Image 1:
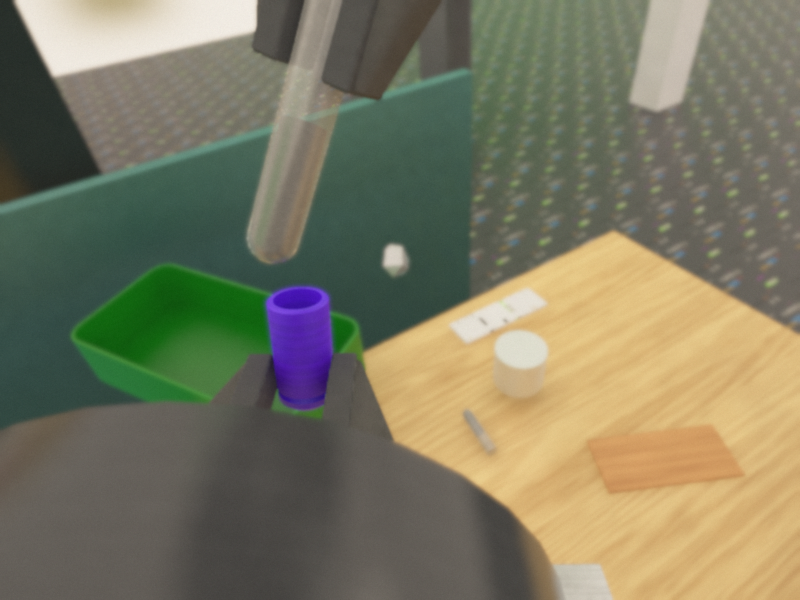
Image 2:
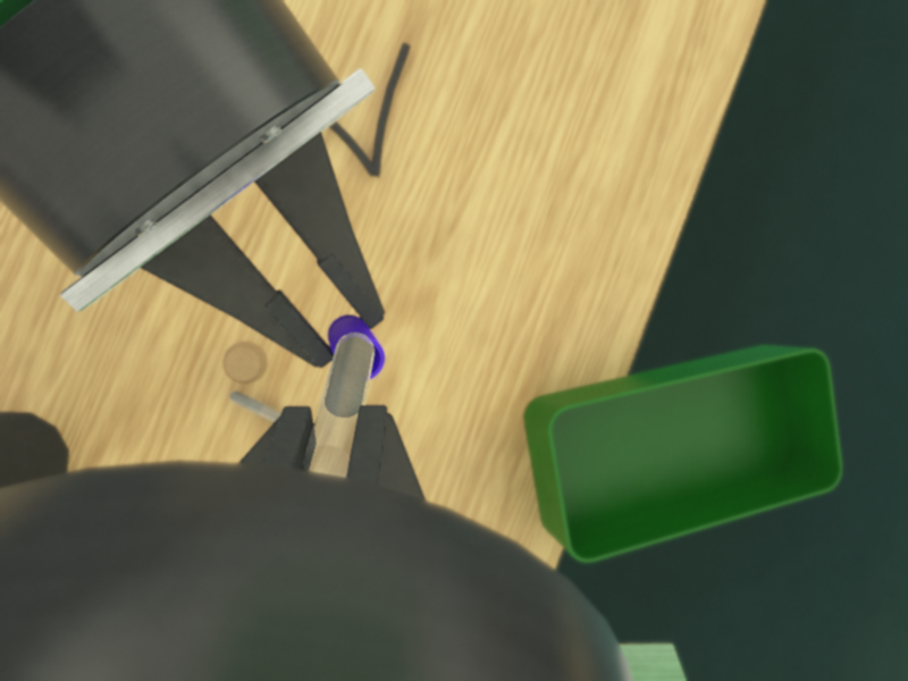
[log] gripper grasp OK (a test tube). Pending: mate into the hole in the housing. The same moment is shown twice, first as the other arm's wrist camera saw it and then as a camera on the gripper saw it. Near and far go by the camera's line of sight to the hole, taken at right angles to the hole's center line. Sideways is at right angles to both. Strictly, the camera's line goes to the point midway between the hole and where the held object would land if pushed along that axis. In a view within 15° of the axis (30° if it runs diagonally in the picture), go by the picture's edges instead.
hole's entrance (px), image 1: [297, 298]
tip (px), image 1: [267, 260]
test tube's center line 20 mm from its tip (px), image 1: [297, 149]
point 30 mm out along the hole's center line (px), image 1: [282, 143]
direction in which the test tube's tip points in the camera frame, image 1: [-0.34, 0.85, 0.40]
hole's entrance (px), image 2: [362, 360]
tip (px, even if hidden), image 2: [357, 342]
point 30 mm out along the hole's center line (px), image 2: [387, 406]
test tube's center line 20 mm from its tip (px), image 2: [345, 391]
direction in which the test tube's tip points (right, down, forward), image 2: [-0.03, -0.50, 0.87]
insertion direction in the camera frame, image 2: [-0.32, -0.30, 0.90]
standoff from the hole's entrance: 11.7 mm
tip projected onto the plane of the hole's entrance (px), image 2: [349, 328]
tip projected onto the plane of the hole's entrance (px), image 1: [274, 319]
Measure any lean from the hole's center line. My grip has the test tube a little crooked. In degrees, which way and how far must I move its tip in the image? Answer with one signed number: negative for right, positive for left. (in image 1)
-20°
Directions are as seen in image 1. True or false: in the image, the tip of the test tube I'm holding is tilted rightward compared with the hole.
False
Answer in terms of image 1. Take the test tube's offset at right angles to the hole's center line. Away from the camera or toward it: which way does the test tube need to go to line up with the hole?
away
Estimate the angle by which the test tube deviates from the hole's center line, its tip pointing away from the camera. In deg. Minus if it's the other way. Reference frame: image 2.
-4
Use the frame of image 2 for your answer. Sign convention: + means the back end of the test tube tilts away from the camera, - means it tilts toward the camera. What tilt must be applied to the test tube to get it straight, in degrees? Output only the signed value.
-4
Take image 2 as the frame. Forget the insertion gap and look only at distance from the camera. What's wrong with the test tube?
Too close to the camera.
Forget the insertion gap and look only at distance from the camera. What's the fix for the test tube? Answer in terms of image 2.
Move it away from the camera.
